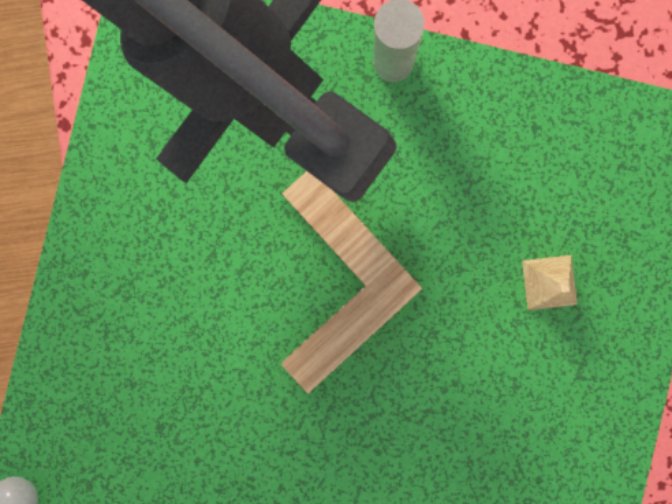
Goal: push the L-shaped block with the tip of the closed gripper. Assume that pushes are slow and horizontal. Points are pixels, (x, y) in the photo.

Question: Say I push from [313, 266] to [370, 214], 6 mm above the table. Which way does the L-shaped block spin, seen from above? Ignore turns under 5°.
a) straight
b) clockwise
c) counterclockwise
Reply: b
